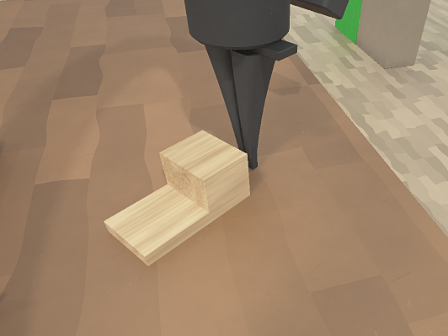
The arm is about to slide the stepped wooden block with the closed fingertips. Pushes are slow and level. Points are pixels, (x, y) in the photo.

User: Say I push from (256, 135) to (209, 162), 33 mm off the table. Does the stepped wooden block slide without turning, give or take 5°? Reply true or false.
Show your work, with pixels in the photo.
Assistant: In the photo, it goes mostly left.
The center of mass is at (195, 186). Projected to the push's height, it's at (192, 172).
The push's line passes through the center of mass.
Pushing left, through the center of mass, slides it with almost no turn.
Answer: true
